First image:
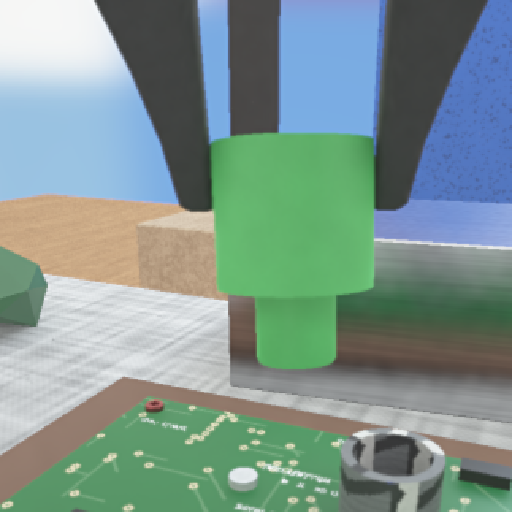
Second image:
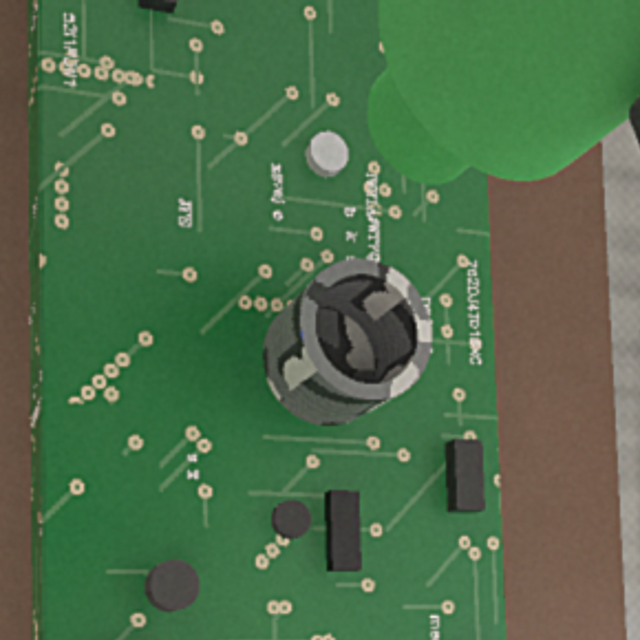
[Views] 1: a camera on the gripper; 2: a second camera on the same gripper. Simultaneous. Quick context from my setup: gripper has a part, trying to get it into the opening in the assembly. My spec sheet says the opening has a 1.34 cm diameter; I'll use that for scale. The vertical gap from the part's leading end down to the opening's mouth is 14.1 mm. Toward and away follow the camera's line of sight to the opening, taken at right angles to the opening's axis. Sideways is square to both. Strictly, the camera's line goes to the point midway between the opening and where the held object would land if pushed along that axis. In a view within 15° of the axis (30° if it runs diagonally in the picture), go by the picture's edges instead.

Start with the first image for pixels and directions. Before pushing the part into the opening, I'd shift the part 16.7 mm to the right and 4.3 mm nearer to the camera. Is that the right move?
Not yet. Swing the part's tail end 2.9° to the right and 8.3° nearer to the camera, pivoting on its tip. Then make that move, and guide it straight in.
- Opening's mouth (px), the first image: [392, 453]
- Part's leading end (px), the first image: [296, 359]
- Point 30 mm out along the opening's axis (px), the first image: [406, 278]
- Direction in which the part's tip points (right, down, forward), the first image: [0.02, 0.98, 0.19]
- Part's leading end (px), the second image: [416, 129]
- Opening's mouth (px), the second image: [367, 328]
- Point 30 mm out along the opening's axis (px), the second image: [505, 223]
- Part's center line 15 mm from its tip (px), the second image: [507, 39]
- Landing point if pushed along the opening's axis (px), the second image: [362, 188]
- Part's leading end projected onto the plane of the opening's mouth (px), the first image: [295, 434]
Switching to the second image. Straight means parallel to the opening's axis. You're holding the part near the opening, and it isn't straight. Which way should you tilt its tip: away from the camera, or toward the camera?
away
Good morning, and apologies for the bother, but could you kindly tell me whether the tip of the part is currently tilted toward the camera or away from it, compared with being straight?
Toward
